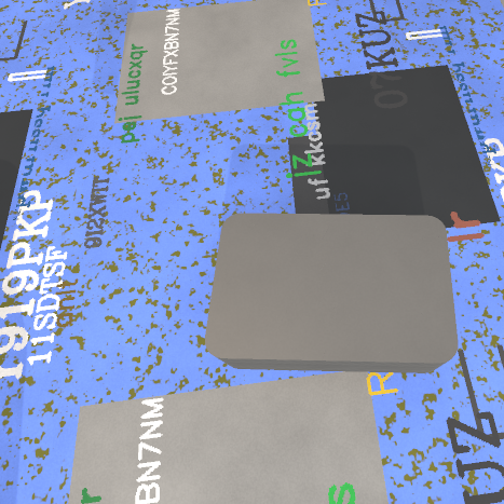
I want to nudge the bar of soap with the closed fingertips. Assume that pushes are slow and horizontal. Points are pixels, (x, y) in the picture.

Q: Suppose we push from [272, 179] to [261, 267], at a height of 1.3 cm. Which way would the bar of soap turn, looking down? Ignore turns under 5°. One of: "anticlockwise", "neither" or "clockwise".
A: anticlockwise
